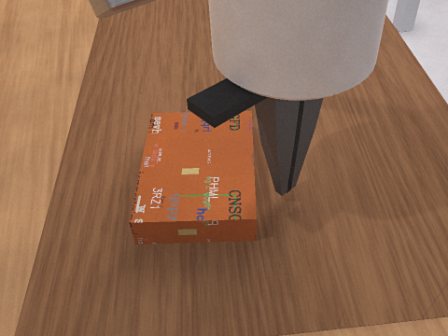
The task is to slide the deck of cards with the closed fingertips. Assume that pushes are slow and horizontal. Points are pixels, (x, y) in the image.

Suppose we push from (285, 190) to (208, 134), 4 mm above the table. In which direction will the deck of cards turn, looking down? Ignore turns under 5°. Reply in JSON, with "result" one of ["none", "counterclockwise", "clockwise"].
{"result": "counterclockwise"}
